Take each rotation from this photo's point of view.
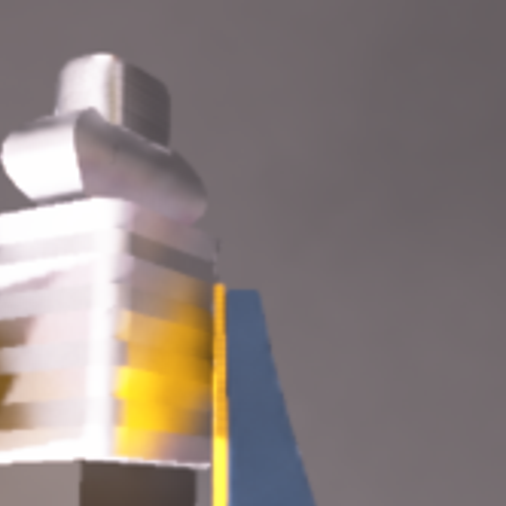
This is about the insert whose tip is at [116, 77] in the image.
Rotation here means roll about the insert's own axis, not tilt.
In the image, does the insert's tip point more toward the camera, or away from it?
Away
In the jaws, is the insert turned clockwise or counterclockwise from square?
Counterclockwise
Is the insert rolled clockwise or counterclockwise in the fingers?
Counterclockwise
